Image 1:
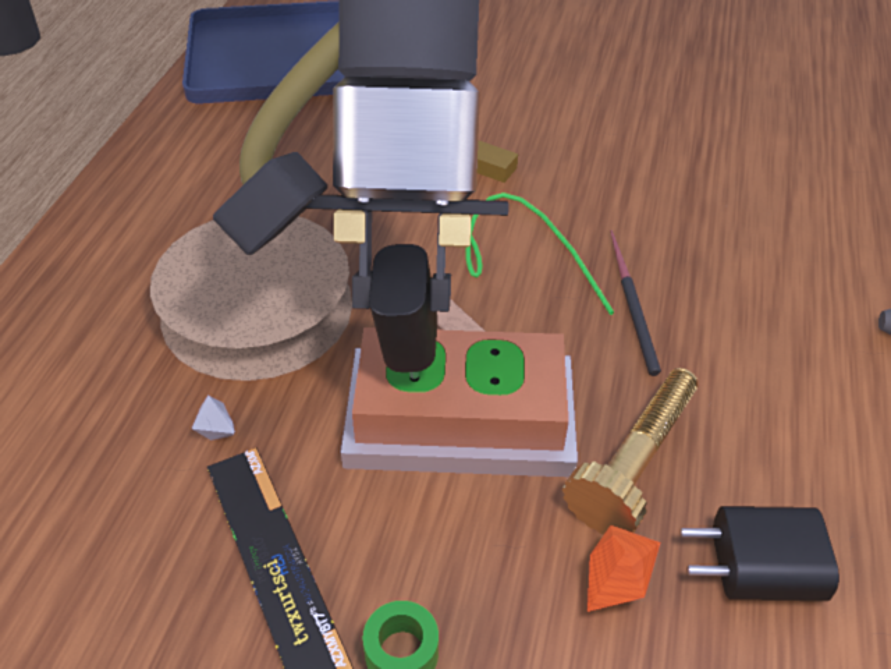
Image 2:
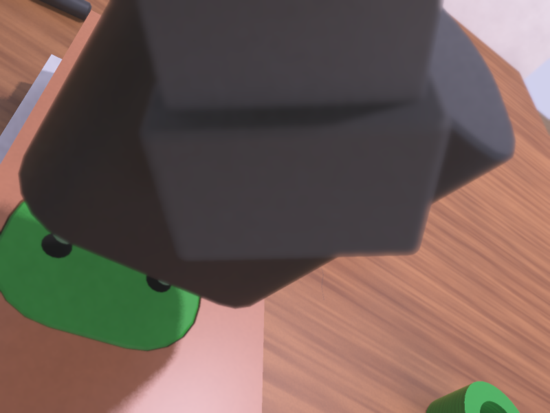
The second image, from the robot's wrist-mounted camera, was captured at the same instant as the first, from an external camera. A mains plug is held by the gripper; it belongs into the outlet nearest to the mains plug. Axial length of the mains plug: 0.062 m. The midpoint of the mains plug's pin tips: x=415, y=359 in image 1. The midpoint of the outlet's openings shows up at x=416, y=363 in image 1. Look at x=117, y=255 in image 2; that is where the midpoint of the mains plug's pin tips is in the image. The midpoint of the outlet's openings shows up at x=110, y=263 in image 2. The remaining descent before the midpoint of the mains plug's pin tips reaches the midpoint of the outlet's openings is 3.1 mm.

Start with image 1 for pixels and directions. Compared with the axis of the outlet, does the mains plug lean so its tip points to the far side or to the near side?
Far side
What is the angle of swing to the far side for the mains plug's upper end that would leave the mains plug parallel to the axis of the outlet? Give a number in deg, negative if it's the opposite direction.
5
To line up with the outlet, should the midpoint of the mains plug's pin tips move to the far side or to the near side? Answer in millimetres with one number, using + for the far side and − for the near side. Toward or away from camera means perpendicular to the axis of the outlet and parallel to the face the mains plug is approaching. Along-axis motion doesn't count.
0.2
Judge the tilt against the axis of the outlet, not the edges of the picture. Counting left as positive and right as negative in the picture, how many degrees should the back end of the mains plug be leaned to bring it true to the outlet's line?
-6°
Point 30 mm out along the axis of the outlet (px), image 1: x=415, y=322
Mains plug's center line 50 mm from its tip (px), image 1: x=402, y=295
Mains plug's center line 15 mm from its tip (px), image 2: x=156, y=217
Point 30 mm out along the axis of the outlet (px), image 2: x=180, y=158
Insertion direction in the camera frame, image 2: [-0.54, 0.58, 0.61]
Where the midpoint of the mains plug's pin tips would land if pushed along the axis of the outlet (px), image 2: x=111, y=264
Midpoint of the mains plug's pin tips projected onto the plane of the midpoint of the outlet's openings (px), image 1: x=415, y=363
